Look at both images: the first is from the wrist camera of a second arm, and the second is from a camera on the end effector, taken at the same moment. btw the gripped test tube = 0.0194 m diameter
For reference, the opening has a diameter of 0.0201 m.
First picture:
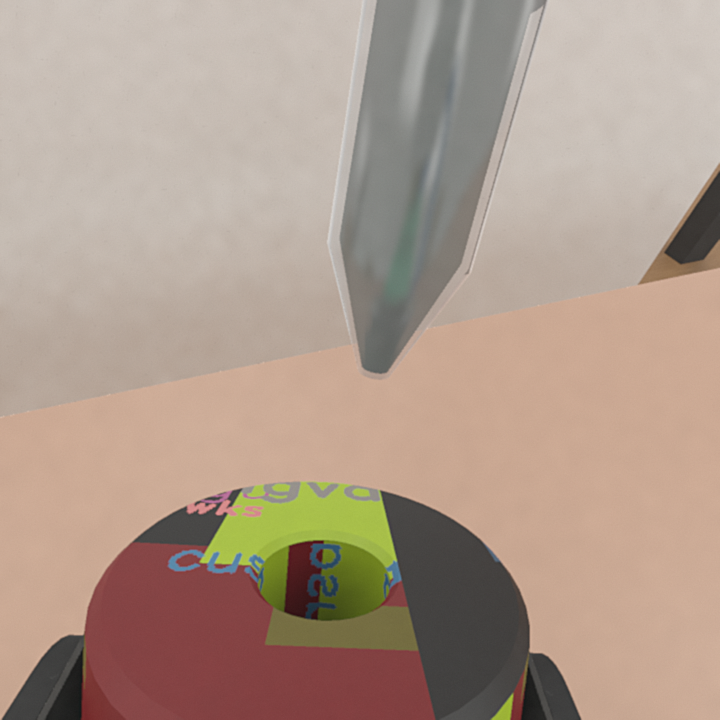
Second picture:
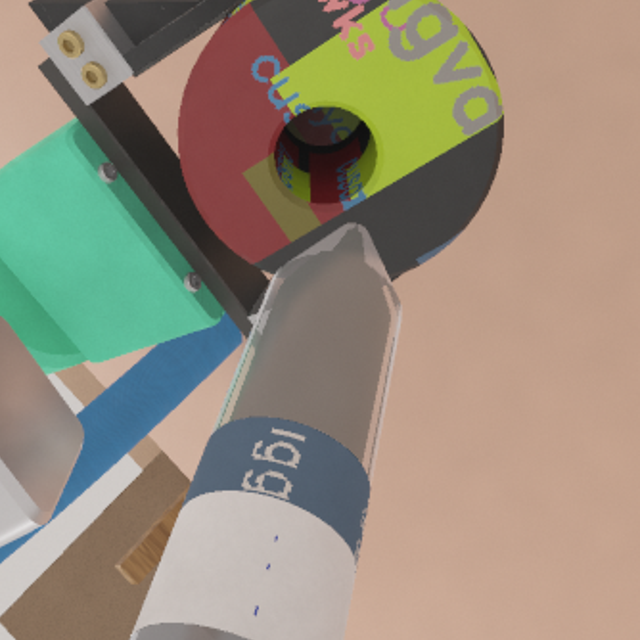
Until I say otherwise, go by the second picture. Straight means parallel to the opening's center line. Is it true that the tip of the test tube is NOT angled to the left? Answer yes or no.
yes

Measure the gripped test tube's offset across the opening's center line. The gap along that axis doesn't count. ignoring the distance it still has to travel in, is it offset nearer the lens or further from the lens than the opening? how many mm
further from the lens, 3.7 mm

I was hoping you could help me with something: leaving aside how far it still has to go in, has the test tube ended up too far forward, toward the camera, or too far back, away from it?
back

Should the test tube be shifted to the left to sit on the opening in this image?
Yes

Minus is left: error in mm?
3.5 mm

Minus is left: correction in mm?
-3.5 mm

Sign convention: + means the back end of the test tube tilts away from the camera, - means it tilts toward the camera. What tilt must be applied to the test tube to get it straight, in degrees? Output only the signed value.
-13
